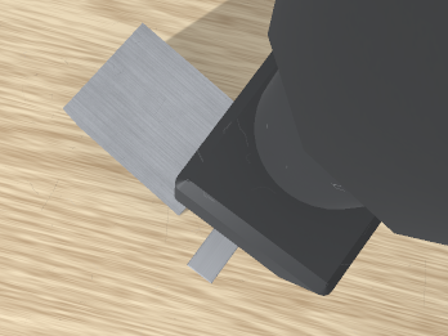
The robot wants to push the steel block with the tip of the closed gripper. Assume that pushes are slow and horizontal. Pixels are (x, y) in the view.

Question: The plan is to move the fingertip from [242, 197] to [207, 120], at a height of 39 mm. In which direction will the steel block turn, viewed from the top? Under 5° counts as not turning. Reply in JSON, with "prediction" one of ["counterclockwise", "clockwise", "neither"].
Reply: {"prediction": "counterclockwise"}
